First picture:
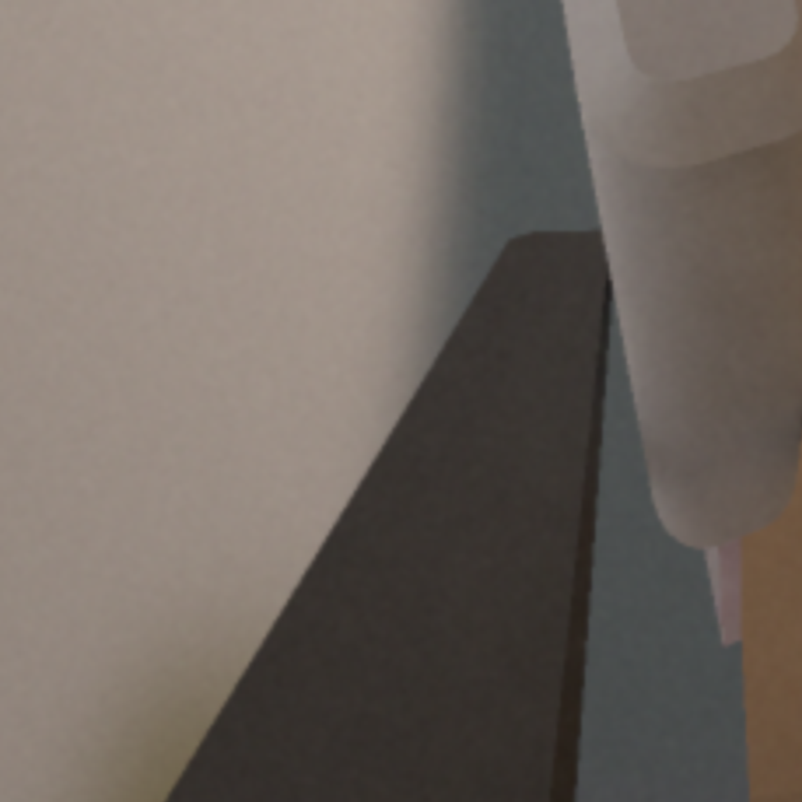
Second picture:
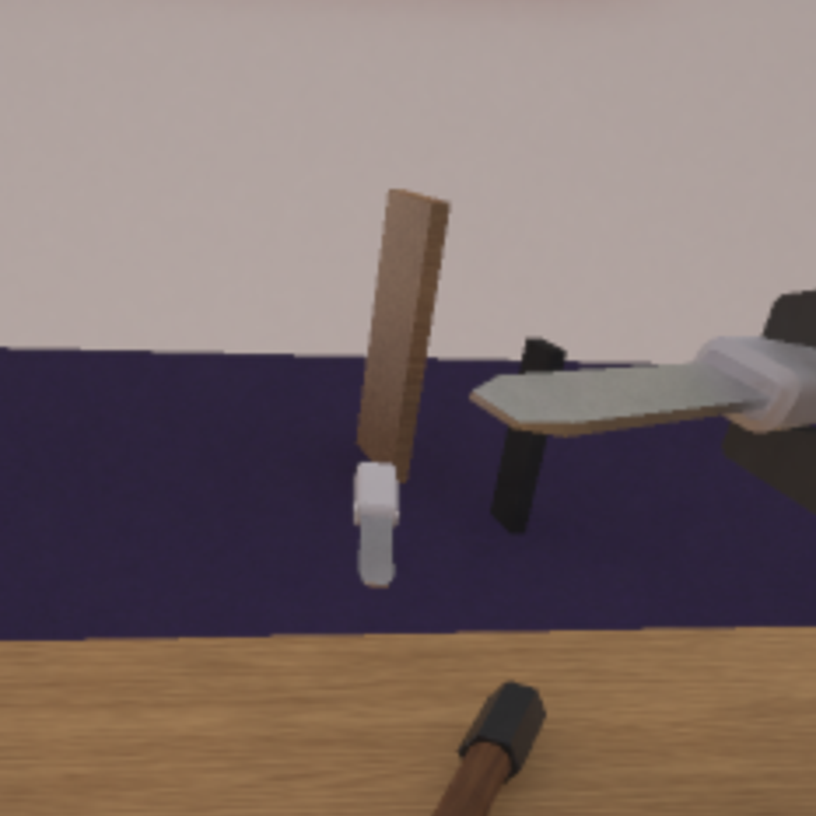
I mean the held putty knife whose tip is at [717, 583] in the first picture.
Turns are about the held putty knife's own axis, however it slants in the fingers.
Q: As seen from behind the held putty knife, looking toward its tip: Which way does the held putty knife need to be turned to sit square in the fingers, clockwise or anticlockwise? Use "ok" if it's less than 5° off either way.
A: Clockwise
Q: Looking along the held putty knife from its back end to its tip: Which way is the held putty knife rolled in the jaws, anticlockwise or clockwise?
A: Anticlockwise
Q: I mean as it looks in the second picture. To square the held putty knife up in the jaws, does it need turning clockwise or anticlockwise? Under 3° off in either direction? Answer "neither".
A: Anticlockwise
